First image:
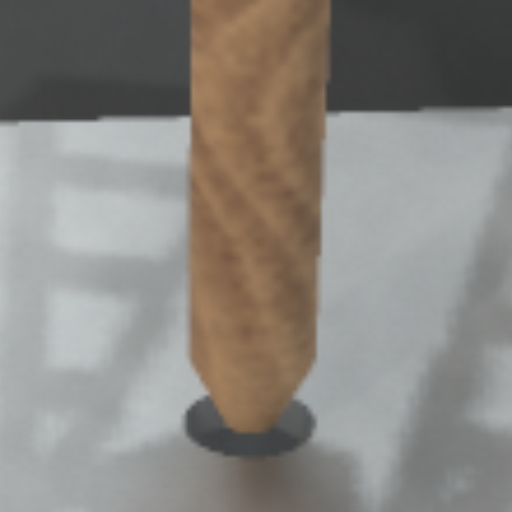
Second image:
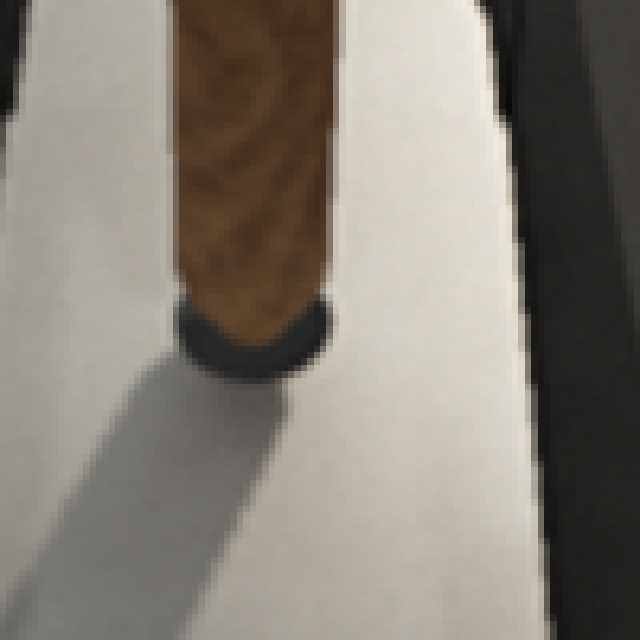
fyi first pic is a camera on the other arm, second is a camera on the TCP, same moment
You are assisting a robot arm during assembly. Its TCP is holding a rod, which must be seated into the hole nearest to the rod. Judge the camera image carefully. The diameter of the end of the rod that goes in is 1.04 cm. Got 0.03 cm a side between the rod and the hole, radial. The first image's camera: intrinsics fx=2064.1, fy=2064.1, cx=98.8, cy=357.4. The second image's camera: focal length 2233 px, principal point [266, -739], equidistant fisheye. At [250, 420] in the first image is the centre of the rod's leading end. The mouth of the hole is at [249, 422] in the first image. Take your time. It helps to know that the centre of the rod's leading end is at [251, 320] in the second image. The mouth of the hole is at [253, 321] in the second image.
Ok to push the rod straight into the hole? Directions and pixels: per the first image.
Yes. It's lined up and straight, so guide it straight in.

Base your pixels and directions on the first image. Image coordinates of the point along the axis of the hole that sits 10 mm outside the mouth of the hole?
[251, 317]

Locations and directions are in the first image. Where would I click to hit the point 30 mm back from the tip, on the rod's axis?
[258, 85]

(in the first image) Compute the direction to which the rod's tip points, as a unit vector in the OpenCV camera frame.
[0.02, 0.87, 0.50]

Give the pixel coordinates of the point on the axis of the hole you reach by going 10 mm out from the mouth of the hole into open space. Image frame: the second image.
[254, 227]

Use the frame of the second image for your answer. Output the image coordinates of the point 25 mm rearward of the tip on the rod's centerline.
[254, 65]

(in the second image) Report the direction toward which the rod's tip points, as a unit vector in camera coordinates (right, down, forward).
[-0.01, 0.92, 0.40]

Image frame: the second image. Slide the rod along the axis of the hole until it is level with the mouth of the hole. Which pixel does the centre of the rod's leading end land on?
[251, 322]

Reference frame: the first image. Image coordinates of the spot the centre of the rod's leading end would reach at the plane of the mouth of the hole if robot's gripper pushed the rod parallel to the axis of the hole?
[250, 421]

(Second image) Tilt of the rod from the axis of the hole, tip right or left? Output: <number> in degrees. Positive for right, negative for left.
0
